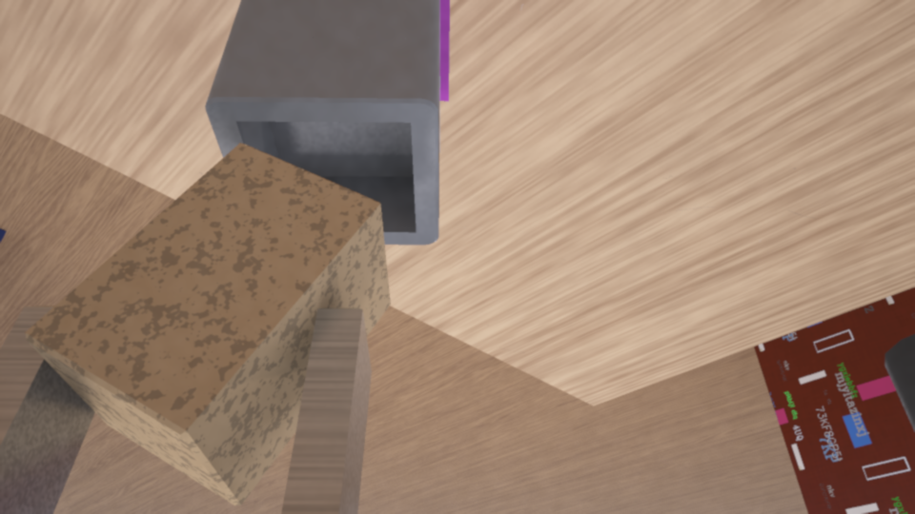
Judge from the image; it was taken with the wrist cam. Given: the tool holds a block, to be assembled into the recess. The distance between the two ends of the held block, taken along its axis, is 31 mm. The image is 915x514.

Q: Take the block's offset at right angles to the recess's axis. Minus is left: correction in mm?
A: 1 mm
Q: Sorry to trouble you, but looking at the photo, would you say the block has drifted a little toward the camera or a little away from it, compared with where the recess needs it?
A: toward
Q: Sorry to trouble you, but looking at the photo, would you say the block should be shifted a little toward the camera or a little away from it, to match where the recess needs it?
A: away
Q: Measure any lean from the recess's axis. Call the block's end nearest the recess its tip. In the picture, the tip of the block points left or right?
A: right
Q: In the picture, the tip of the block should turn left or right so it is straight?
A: left
